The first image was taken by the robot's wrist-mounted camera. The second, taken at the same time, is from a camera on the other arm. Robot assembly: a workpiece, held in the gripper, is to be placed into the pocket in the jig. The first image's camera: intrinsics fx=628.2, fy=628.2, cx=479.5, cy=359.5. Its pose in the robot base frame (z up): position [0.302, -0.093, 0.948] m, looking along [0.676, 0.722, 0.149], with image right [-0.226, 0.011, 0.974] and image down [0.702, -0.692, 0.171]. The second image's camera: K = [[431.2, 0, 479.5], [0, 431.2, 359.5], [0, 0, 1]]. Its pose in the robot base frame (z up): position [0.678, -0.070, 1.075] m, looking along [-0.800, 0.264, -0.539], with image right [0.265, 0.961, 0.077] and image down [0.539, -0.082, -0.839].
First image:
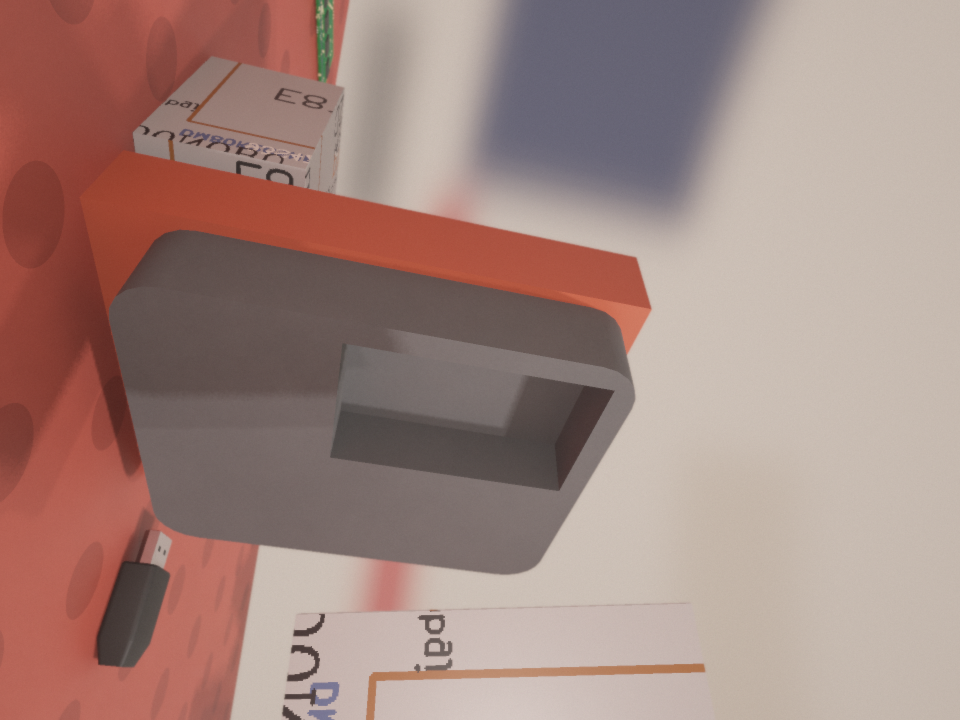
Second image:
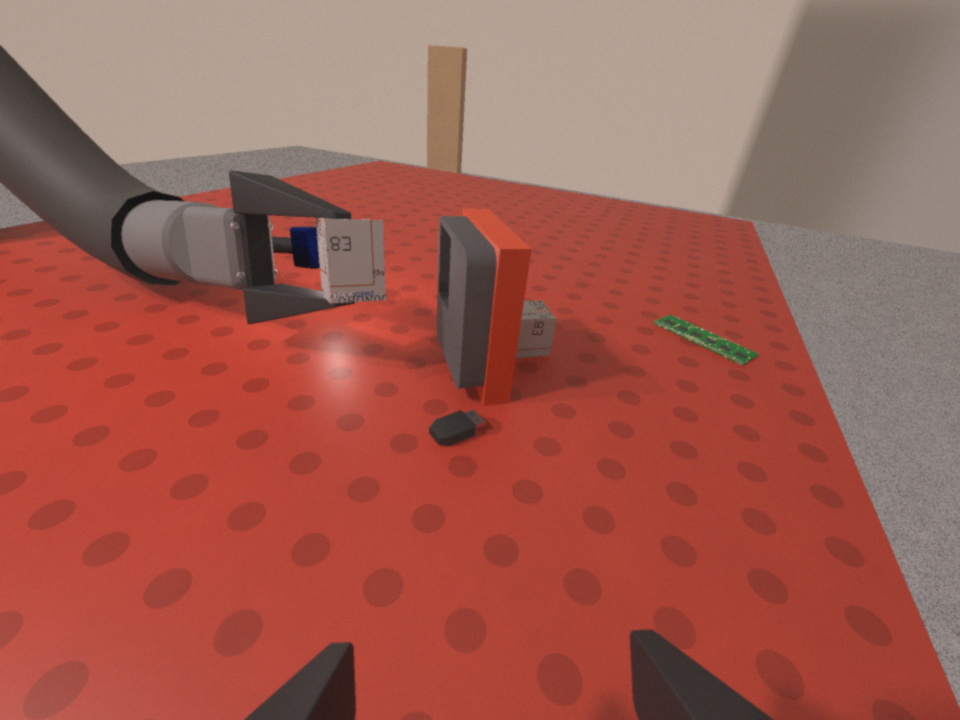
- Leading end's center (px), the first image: (494, 634)
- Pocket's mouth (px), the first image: (463, 426)
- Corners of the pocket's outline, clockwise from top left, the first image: (342, 343), (614, 390), (559, 491), (329, 457)
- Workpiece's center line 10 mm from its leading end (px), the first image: (496, 711)
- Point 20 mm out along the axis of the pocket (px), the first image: (460, 511)
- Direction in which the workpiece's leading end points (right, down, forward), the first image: [-0.02, -0.82, 0.57]
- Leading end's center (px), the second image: (377, 259)
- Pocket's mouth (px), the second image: (444, 267)
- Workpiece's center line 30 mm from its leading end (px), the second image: (331, 259)
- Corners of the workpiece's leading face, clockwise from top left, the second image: (370, 219), (383, 220), (386, 300), (373, 292)
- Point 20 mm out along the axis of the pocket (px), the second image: (415, 268)
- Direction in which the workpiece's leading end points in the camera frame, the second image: [0.89, -0.12, 0.45]
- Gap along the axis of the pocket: 4.42 cm
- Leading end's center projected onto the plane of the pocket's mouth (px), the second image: (442, 257)
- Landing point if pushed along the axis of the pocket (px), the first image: (493, 410)

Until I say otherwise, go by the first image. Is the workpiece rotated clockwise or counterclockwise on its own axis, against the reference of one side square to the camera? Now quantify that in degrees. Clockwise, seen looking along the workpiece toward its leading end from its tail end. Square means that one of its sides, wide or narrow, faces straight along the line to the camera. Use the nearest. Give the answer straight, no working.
0°

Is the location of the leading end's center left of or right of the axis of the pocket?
Right

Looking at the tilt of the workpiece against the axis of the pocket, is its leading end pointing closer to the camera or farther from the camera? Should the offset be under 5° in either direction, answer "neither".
Closer

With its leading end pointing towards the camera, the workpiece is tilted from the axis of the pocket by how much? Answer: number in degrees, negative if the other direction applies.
11

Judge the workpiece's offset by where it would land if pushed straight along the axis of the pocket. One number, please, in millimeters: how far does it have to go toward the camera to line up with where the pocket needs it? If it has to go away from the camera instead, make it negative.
-5.1 mm

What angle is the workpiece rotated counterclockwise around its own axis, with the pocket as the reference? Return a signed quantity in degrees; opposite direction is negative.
15

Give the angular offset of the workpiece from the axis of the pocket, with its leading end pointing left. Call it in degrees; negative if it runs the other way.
2

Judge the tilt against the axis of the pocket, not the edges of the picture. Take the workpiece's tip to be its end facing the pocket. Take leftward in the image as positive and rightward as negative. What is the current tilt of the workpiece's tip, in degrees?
2°
